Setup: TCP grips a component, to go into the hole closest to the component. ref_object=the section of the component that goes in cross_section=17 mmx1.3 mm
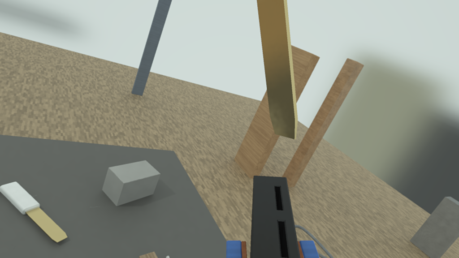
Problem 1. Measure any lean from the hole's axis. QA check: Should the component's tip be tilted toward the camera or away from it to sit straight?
The tip should be tilted 7° away from the camera.

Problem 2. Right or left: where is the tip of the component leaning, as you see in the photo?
right

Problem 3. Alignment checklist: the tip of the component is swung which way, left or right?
right
